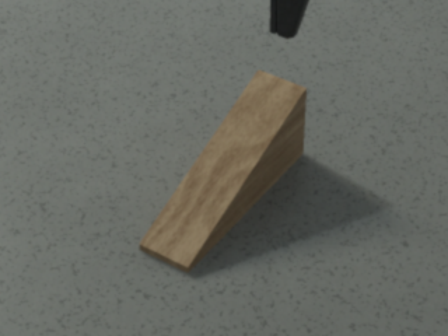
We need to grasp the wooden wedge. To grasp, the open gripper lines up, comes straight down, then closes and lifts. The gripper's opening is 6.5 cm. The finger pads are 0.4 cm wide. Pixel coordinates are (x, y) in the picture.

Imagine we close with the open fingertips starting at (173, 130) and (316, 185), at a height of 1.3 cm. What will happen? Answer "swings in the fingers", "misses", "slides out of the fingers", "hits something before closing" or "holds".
holds
